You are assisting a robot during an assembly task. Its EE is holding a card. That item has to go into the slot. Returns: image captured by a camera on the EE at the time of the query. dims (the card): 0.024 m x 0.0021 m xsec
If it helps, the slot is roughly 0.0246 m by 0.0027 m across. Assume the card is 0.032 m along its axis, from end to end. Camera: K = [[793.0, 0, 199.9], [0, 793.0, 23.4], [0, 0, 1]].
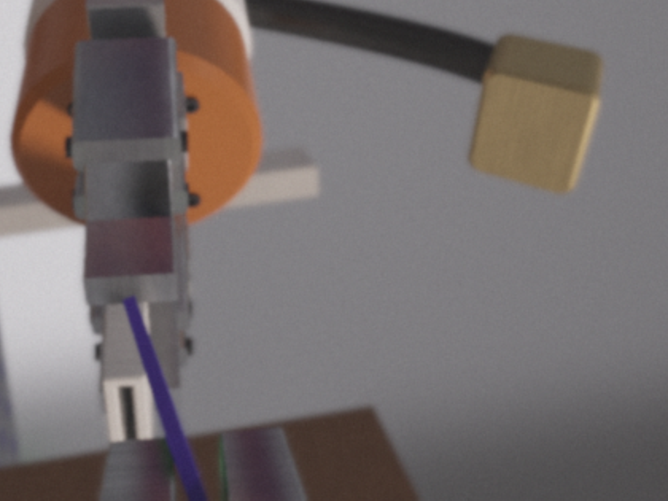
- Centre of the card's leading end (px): (150, 357)
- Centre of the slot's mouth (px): (128, 427)
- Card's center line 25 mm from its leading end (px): (188, 471)
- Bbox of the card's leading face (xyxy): [121, 294, 176, 416]
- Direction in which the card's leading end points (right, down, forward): [-0.26, -0.22, 0.94]
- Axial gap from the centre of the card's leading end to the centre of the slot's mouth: 5.0 mm
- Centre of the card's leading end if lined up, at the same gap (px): (128, 454)
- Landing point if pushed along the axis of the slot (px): (149, 330)

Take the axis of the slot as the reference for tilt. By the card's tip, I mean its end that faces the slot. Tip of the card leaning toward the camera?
No

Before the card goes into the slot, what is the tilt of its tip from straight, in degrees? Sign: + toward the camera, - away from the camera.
-18.8°

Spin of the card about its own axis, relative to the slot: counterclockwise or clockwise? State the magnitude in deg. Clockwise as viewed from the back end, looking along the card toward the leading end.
Counterclockwise, 12.7°

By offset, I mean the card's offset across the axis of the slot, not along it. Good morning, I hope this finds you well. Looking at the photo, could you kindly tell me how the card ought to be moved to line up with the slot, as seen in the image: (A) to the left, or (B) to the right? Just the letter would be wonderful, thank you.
A

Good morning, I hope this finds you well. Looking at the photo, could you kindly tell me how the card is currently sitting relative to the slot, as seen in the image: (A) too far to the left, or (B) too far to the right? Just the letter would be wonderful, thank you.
B

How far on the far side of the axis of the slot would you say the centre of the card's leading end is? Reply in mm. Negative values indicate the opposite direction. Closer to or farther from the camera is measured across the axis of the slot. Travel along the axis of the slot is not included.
-27.8
